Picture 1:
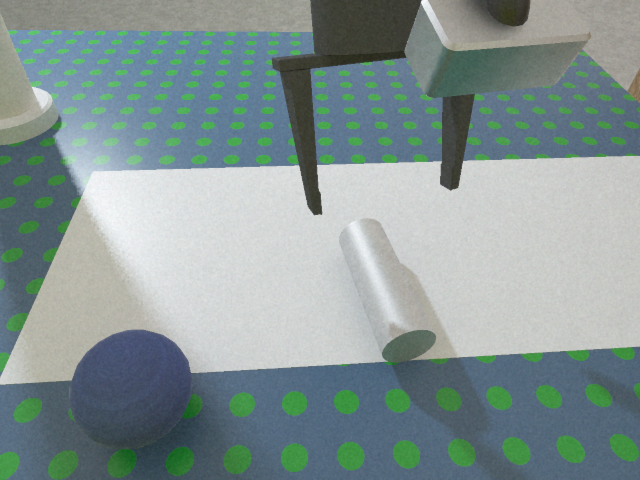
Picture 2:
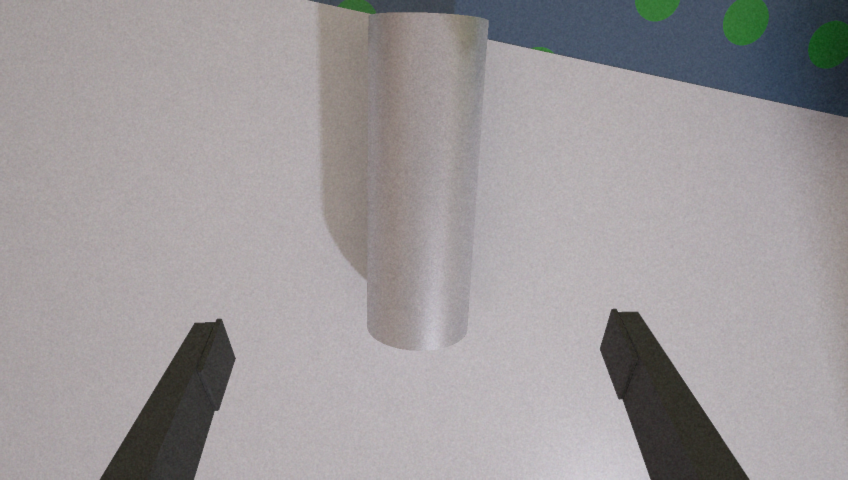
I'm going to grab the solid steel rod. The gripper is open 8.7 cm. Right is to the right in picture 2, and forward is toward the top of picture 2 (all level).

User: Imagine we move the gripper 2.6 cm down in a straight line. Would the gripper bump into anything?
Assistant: No.
